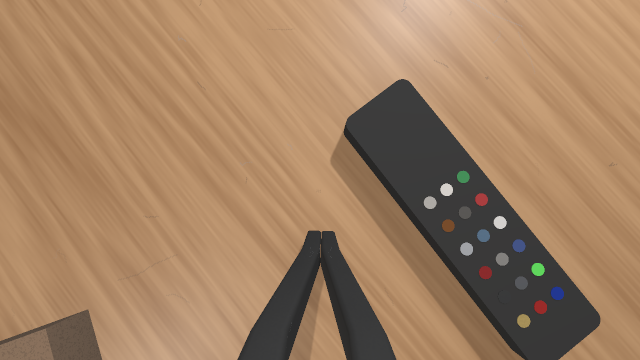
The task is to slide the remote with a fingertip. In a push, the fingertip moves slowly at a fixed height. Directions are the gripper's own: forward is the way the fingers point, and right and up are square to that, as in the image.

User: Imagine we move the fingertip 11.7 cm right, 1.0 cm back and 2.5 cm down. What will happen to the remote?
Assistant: It slides, and turns counterclockwise by about 15° (seen from above).

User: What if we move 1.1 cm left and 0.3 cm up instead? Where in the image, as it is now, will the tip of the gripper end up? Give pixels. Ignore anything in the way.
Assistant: (303, 234)
